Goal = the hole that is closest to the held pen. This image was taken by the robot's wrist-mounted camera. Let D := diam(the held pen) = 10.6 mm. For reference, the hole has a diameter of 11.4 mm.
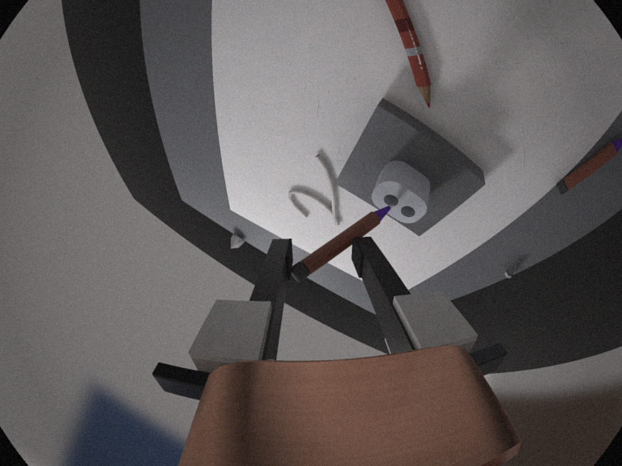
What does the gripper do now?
Swing the held pen's tail end 27.8° right and 3.3° towards the camera, pivoting on its leading end. Shift the held pen 2.6 mm left and 1.3 mm towards the camera. Then slide it straight in.
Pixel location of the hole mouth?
(391, 200)
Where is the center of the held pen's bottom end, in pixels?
(393, 204)
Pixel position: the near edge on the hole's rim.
(392, 195)
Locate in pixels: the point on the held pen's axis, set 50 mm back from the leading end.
(342, 241)
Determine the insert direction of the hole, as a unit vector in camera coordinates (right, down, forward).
[0.44, -0.74, 0.51]
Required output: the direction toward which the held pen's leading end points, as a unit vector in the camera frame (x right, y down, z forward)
[0.80, -0.53, 0.28]
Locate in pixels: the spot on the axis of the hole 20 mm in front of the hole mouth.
(384, 219)
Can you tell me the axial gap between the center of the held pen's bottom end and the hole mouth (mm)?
1.8 mm
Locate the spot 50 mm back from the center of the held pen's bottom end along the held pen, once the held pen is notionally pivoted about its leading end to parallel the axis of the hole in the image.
(375, 259)
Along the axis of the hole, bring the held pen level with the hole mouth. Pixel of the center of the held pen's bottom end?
(393, 202)
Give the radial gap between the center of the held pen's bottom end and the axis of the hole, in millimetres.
2.9 mm
